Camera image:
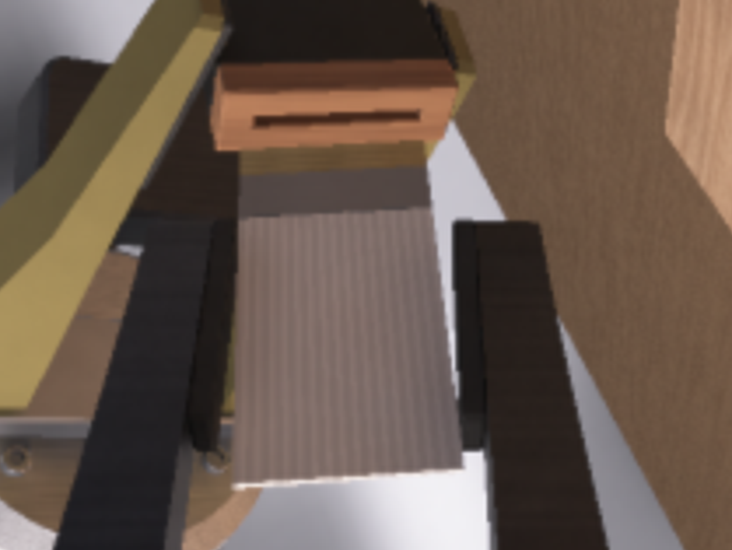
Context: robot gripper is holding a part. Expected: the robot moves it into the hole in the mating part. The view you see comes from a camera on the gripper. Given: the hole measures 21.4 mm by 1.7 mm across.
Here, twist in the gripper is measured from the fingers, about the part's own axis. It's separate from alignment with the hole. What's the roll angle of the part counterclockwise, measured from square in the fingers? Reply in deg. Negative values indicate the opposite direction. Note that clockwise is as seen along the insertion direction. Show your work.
Across its leading end, its midline runs from (240, 152) to (424, 143)
Square in the fingers, that would run from (240, 152) to (424, 143)
So it's rolled about 0°
=> 0
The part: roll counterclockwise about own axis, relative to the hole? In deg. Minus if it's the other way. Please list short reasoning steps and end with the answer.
Across its leading end, its midline runs from (240, 152) to (424, 143)
Matched to the hole, that would run from (240, 140) to (422, 155)
So it's rolled about 11° counterclockwise
=> 11
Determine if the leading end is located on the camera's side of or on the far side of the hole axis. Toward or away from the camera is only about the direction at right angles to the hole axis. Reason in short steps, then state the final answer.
Leading end at (332, 147), hole at (339, 119)
Gap along the axis ≈ 10.2 mm
Pushed straight in, it lands at (314, 88)
Its miss has a component of 37.2 px towards the camera
Scale that way ≈ 5.8 px/mm
Offset = 37.2 / 5.8 = 6.4 mm
=> Camera's side
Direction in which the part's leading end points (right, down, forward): [-0.07, -0.68, 0.73]
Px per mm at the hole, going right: 8.1
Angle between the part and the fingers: 4 deg
